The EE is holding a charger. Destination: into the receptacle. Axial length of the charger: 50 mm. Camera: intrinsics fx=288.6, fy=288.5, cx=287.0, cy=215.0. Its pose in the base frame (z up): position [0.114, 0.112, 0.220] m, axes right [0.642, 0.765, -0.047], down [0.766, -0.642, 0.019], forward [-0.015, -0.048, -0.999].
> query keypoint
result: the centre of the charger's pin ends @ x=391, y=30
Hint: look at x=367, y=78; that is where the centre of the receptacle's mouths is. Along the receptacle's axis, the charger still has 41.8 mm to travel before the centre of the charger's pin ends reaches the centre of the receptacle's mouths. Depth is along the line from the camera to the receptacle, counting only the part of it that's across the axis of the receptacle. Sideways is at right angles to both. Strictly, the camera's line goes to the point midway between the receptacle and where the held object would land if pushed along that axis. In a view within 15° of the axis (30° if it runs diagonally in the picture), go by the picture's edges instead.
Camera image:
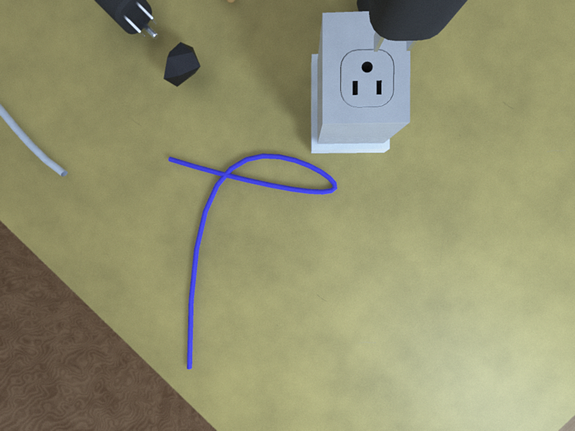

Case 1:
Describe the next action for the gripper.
Swing the charger's top 2.4 degrees further from the camera, pivoting on its leading end. Then slide it straight in.
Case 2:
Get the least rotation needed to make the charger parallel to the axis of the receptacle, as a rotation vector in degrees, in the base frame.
[-2, -2, 0]
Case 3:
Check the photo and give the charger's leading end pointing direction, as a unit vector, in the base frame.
[-0.04, 0.03, -1.00]
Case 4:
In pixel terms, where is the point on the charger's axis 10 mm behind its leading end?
x=400, y=14
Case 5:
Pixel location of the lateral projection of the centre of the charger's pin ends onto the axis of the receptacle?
x=391, y=29
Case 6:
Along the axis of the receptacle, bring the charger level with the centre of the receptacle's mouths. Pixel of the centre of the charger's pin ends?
x=367, y=78
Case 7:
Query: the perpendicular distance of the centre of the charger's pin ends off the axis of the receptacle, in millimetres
0.3 mm
